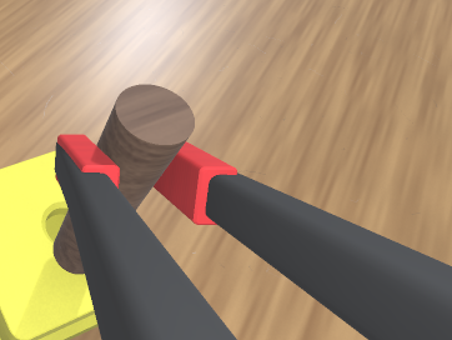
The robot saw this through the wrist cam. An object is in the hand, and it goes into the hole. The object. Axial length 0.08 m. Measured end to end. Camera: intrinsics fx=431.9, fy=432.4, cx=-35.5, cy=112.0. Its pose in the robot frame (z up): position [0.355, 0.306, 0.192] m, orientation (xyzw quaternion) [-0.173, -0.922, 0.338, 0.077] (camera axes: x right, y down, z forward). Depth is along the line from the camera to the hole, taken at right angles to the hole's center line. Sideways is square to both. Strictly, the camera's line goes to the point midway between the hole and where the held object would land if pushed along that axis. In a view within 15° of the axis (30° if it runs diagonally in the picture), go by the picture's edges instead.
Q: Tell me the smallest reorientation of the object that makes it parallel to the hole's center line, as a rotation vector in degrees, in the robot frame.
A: [2, -2, 0]
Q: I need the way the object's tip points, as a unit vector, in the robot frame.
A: [-0.04, -0.04, -1.00]
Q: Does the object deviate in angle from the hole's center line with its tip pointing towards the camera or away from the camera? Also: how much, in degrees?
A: away, 3°
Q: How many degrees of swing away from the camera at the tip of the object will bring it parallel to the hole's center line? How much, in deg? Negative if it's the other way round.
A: -3
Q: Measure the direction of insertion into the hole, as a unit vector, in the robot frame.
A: [0.00, 0.00, -1.00]
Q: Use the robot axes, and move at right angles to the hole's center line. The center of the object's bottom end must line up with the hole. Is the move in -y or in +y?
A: -y
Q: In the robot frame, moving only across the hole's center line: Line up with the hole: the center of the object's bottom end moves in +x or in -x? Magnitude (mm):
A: -x, 4.9 mm
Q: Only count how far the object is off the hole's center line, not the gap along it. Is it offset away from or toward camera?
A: Toward
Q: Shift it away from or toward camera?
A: Away
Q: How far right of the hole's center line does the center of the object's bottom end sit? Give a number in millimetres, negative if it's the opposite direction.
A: 6.4
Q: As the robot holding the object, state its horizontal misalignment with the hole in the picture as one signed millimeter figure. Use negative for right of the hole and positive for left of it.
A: -6.4 mm
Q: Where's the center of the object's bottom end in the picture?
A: (75, 251)
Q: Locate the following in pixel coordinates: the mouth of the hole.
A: (67, 225)
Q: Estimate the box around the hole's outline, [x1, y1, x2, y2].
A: [46, 205, 89, 245]
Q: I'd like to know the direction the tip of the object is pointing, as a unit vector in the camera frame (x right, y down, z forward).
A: [0.00, 0.61, 0.79]
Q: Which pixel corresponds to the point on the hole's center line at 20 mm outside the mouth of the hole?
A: (79, 198)
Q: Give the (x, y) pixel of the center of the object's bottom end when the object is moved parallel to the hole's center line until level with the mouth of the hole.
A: (72, 257)
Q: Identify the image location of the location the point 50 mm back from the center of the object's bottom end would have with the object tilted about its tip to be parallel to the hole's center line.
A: (116, 175)
